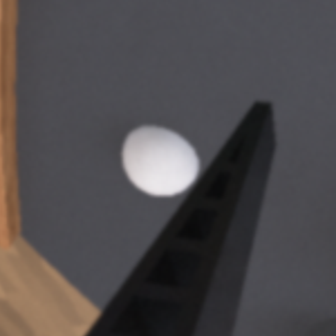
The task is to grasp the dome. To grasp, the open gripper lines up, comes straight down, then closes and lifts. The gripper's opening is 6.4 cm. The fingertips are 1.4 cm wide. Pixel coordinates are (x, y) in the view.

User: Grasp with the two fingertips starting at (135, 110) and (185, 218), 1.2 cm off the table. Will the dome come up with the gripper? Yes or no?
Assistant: No
